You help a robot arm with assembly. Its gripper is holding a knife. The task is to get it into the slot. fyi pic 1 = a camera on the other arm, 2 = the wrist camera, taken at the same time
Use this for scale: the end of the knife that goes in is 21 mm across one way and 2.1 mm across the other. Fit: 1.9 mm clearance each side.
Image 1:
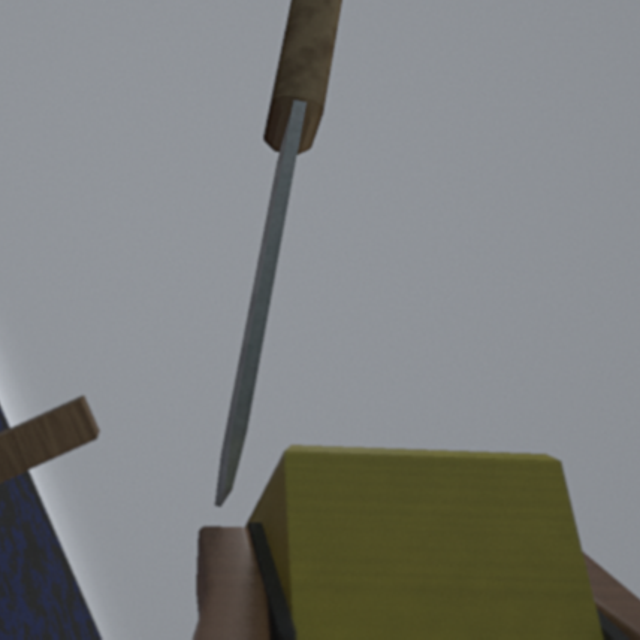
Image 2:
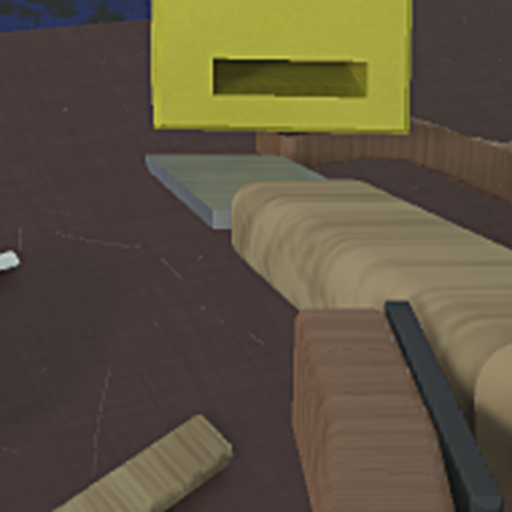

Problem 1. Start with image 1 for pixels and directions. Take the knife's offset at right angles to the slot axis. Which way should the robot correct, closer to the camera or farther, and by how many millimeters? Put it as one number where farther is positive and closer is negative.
-10.9 mm
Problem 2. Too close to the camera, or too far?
Too far.
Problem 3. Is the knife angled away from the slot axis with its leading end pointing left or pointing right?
Left
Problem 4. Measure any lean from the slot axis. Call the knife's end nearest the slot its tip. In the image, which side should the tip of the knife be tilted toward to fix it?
Right
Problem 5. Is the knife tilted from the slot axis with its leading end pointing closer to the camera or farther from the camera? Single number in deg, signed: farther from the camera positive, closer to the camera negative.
+5
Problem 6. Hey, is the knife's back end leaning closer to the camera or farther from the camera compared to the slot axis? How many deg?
5° closer
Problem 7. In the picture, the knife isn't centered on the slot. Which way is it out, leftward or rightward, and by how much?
Leftward, 14.6 mm
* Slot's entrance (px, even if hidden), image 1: [329, 488]
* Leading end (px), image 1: [222, 498]
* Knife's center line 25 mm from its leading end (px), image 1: [252, 337]
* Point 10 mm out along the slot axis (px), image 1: [323, 414]
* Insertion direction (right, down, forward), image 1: [-0.03, 0.84, -0.54]
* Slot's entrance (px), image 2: [290, 78]
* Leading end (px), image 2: [208, 158]
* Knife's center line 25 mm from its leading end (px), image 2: [238, 177]
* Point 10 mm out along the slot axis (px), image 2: [297, 94]
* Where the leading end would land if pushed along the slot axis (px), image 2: [207, 155]
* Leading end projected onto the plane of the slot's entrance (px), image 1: [222, 508]
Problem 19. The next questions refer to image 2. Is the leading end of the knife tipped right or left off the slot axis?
Left
